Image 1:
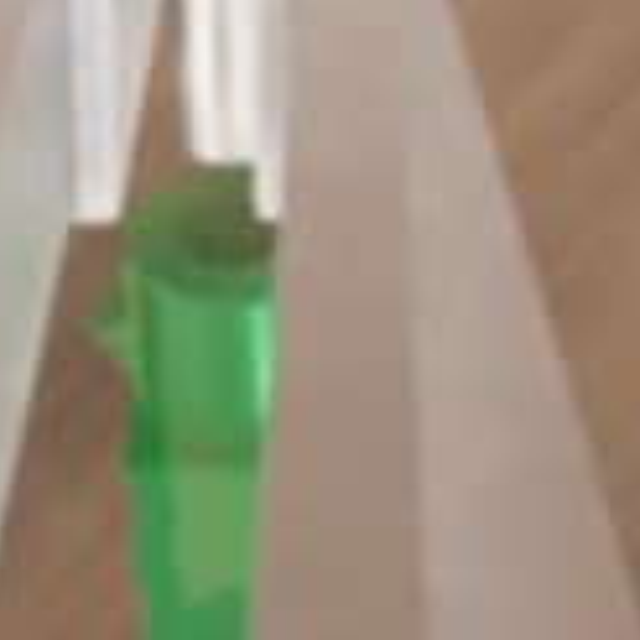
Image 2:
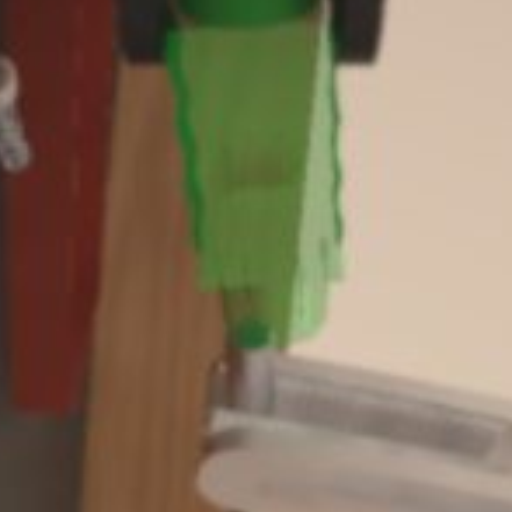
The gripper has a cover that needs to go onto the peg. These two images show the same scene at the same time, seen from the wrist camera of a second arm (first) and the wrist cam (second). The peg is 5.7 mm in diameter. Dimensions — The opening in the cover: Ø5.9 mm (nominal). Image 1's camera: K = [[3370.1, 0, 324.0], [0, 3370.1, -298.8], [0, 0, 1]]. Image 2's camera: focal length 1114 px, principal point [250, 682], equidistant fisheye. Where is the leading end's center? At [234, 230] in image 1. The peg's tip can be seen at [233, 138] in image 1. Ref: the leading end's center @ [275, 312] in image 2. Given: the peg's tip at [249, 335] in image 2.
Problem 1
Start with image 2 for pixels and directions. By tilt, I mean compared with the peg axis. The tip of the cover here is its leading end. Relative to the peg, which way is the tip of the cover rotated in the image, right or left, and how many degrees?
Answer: Right, 4.3 degrees
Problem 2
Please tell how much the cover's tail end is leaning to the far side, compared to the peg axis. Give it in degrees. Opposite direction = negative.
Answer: -0.5
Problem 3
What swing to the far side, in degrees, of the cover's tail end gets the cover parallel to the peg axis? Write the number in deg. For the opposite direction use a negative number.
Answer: 0.5
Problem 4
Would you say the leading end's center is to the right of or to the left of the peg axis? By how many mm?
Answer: Right, 3 mm
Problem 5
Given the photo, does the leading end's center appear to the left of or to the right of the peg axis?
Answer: Right
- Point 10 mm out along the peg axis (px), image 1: [242, 299]
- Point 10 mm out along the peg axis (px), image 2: [249, 269]
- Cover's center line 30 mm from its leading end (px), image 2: [256, 82]
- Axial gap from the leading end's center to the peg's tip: 4 mm
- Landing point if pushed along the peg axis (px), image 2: [275, 336]
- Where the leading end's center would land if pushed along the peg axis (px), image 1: [231, 169]
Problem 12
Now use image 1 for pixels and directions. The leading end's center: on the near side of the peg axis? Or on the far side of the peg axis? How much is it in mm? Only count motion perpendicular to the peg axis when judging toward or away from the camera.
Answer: Near side, 3 mm
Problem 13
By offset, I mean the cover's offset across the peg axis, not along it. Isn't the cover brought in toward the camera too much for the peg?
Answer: Yes
